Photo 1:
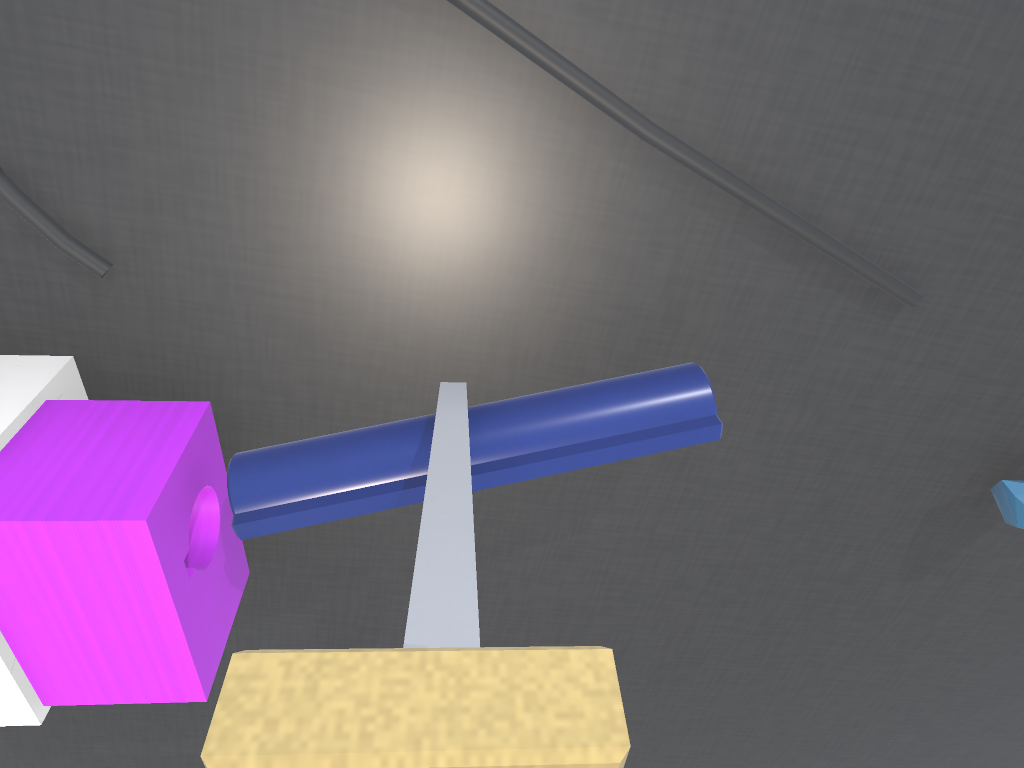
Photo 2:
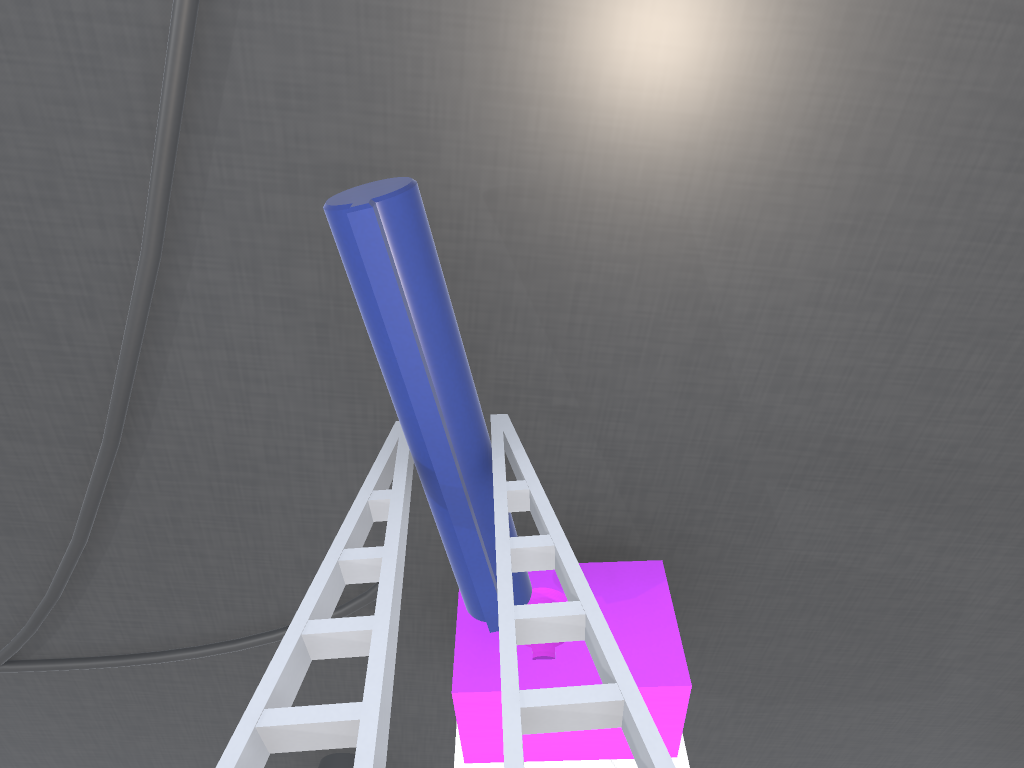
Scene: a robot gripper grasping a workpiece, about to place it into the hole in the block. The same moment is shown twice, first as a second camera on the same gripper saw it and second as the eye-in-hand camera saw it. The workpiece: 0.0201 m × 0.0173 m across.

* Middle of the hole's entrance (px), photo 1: (205, 527)
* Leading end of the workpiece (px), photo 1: (241, 493)
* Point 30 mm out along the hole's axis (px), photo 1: (343, 527)
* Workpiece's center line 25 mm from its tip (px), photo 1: (358, 469)
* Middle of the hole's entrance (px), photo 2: (542, 617)
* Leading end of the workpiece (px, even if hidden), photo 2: (498, 596)
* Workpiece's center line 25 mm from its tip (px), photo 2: (474, 521)
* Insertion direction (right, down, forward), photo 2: [0.05, 0.81, 0.58]
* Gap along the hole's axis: 10 mm
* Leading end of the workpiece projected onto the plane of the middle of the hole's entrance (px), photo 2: (501, 619)
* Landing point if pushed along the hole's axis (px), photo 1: (194, 493)
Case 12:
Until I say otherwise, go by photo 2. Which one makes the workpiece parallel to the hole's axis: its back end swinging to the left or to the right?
Right
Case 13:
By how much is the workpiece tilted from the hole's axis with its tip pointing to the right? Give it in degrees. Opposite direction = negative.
10
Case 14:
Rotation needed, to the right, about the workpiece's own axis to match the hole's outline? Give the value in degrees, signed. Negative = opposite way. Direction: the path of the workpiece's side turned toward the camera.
-3
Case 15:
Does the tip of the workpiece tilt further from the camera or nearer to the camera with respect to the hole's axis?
Nearer
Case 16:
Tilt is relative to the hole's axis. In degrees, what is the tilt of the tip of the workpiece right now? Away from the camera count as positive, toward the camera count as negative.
-7°
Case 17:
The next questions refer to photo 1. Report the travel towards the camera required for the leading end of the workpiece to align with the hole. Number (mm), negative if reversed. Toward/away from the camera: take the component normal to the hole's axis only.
-8
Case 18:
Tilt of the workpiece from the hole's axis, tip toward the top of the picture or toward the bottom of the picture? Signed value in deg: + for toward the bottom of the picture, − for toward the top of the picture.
12
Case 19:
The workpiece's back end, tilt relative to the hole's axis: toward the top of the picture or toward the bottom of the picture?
Up
